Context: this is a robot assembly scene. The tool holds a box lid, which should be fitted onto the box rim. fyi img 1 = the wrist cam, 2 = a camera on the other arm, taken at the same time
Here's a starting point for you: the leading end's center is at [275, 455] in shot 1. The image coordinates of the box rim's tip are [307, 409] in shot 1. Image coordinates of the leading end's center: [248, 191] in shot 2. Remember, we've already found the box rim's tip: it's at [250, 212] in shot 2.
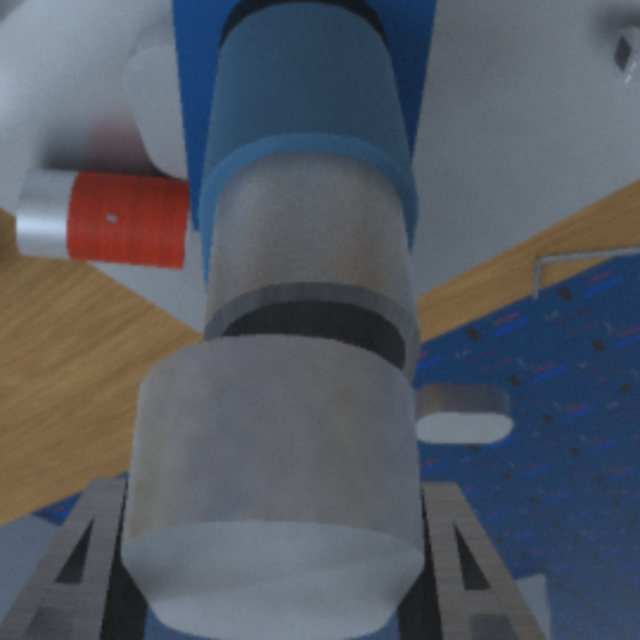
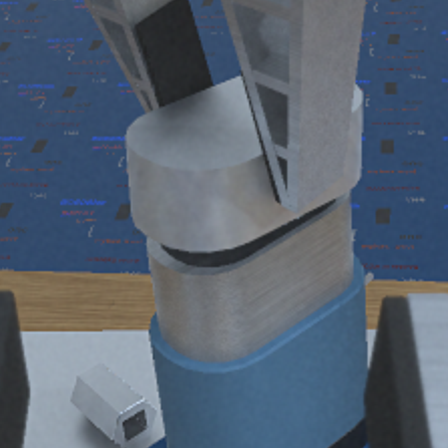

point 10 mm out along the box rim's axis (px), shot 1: [307, 476]
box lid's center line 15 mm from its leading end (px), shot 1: [272, 572]
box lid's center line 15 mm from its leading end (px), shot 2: [247, 128]
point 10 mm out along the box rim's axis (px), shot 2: [246, 174]
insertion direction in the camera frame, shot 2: [0.11, 0.86, 0.49]
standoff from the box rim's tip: 8.9 mm
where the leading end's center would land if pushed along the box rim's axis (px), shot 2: [252, 226]
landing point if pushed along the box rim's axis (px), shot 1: [276, 395]

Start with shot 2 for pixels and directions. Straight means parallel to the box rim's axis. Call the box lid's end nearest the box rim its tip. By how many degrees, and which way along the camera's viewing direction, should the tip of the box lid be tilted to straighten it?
3° away from the camera

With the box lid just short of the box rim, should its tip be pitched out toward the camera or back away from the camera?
Back away from the camera

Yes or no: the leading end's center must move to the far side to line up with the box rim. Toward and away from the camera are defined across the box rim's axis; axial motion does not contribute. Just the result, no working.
yes

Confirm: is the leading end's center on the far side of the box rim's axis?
no

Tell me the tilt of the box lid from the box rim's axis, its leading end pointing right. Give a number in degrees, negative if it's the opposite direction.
-4

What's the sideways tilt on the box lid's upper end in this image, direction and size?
Right, 4°

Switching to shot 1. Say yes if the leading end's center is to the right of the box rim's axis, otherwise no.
no
